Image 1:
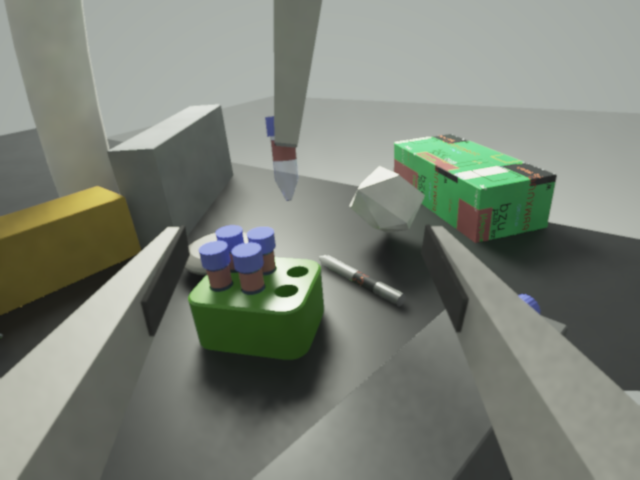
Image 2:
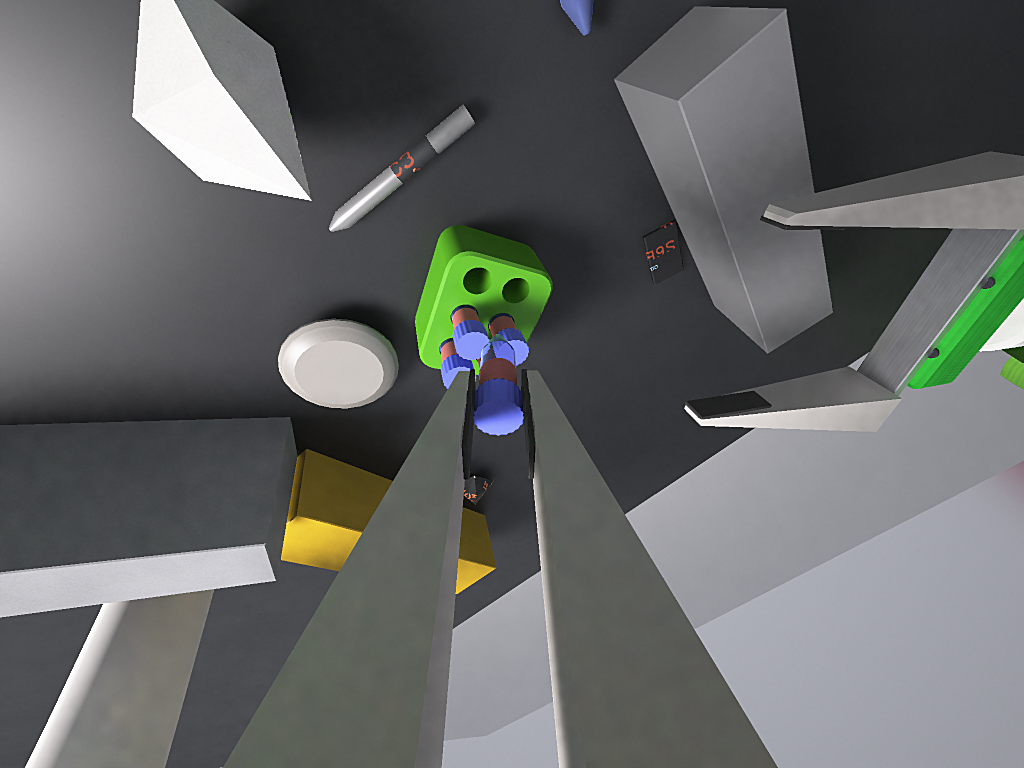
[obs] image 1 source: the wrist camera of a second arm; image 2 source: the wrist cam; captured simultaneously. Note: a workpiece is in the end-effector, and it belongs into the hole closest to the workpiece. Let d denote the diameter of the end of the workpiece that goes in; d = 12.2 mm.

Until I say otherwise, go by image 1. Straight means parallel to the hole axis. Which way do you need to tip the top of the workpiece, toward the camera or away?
toward
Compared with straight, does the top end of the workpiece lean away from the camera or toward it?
away
